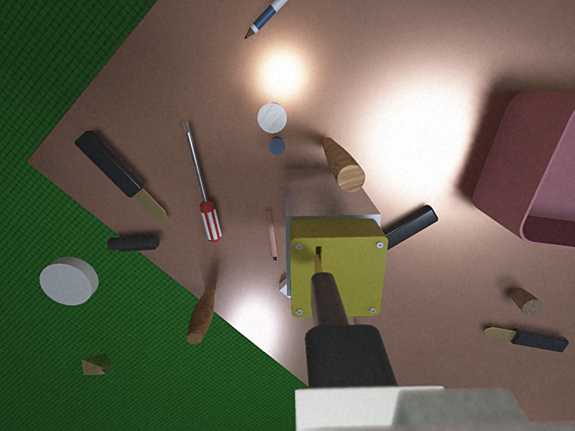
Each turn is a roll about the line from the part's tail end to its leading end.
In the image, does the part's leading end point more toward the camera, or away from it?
away

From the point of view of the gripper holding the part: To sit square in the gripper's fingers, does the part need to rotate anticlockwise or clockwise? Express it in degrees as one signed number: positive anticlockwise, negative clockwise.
0

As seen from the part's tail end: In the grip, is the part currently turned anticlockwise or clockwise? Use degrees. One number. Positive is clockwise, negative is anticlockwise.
0
